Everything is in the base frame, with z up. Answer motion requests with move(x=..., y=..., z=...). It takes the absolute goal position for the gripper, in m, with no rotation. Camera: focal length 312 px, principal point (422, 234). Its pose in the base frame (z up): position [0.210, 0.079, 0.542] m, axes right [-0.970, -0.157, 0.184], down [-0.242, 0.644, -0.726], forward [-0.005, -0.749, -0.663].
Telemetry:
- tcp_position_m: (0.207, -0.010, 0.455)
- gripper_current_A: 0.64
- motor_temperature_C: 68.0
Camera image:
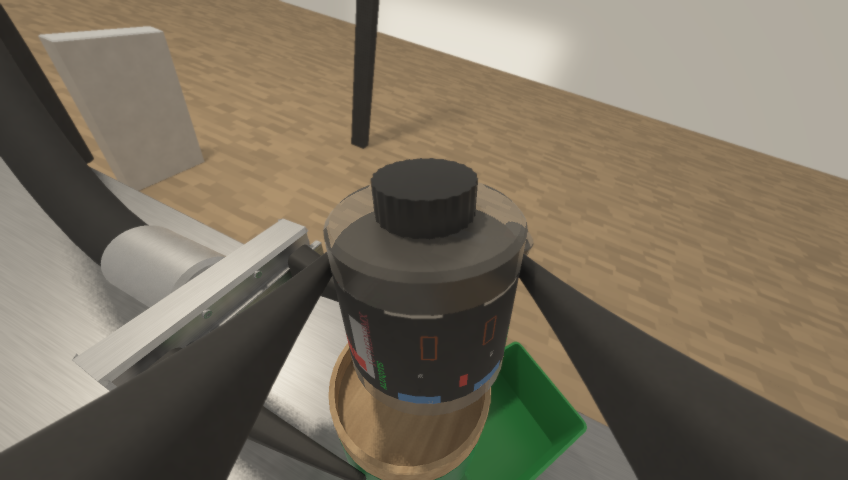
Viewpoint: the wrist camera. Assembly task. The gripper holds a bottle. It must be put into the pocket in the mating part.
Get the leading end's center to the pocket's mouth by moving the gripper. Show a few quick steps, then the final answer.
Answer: Now at (0.207, -0.010, 0.455)
Move by (0.003, 0.010, -0.015)
x: 0.207 + 0.003 = 0.210
y: -0.010 + 0.010 = 0.000
z: 0.455 - 0.015 = 0.440
Final answer: move(x=0.210, y=0.000, z=0.440)
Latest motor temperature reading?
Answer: 68.0 C
